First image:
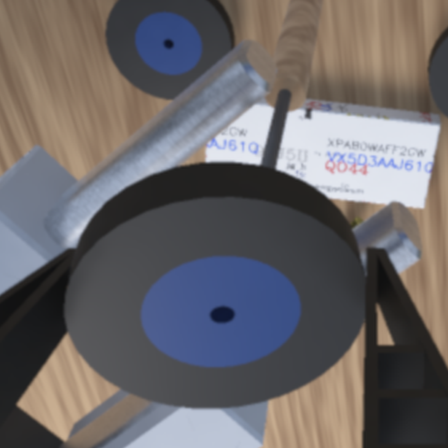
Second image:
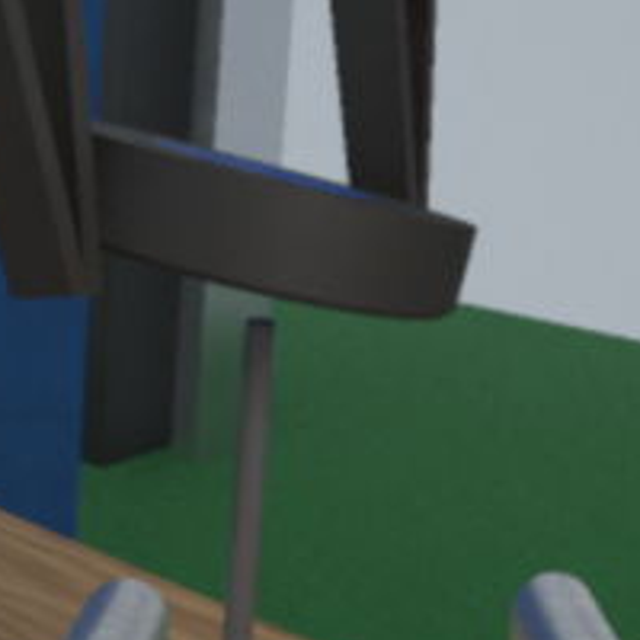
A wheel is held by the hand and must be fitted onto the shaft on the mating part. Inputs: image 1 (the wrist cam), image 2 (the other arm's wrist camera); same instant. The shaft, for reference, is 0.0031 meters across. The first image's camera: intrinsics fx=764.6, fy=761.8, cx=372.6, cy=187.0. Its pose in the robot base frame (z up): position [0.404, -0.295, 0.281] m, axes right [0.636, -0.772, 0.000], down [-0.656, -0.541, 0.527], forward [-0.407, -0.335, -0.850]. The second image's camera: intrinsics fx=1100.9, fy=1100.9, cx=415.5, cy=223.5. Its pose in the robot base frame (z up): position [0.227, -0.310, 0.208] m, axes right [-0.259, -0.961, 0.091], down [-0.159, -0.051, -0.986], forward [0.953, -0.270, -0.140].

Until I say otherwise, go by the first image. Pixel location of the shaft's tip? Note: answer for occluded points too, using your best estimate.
(249, 246)
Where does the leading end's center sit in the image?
(221, 272)
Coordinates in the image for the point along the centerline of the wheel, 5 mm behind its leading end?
(222, 295)
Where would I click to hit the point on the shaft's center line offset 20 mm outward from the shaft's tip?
(229, 332)
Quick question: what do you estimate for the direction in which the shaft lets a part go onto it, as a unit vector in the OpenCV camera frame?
[0.00, -0.53, 0.85]
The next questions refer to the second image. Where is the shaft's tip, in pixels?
(260, 319)
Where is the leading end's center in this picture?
(242, 259)
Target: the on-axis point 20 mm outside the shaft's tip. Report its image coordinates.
(275, 121)
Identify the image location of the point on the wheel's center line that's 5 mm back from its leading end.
(255, 209)
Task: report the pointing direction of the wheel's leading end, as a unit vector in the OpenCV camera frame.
[-0.26, 0.96, 0.05]
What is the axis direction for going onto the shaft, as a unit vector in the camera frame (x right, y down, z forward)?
[-0.09, 0.99, 0.14]
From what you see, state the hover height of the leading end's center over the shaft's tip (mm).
6.5
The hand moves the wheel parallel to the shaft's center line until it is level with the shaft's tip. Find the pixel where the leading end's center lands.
(237, 324)
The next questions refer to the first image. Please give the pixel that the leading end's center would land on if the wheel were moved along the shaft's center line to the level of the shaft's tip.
(228, 247)
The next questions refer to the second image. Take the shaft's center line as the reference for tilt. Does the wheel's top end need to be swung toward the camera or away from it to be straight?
The top end needs to be swung toward the camera.
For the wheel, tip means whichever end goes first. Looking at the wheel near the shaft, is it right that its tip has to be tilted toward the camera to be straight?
No
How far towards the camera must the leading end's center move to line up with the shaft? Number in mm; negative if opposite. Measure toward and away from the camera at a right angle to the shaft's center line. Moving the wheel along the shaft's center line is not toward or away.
-2.6
